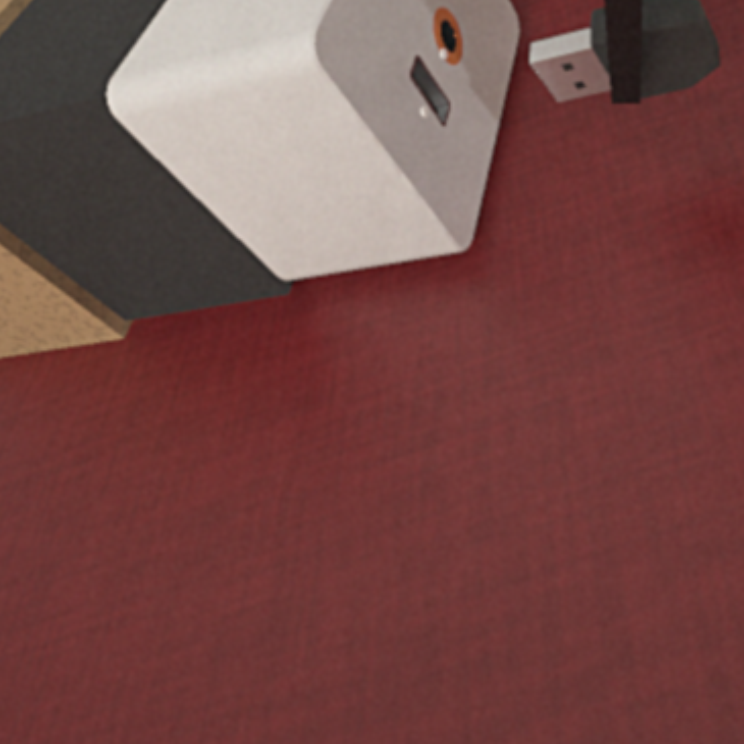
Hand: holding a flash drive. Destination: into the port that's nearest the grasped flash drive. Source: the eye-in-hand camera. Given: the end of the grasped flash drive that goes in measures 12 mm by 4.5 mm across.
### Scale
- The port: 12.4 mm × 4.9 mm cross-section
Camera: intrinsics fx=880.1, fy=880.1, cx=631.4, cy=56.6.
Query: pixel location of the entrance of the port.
[430, 90]

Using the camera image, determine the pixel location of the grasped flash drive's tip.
[544, 73]

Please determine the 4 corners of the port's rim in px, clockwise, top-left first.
[417, 57], [449, 104], [443, 123], [411, 76]

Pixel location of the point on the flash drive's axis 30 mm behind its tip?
[709, 33]

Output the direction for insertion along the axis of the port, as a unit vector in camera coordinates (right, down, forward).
[-0.94, 0.21, 0.26]

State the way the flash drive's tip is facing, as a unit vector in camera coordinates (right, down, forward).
[-0.94, 0.23, 0.26]

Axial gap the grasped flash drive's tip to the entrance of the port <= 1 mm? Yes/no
no

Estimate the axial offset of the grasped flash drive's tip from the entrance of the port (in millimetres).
22 mm

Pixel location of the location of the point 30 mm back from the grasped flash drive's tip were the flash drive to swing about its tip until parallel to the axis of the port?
[710, 37]

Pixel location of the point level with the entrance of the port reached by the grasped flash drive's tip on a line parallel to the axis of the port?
[432, 97]

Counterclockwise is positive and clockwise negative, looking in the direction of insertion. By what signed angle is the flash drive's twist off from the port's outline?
+8.1°

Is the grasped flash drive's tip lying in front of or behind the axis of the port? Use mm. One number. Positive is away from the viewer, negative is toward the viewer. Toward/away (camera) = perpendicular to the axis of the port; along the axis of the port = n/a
0

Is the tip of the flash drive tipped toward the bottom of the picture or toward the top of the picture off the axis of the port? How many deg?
down, 1.3°

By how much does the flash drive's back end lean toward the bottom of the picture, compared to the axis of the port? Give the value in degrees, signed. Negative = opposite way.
-1.3
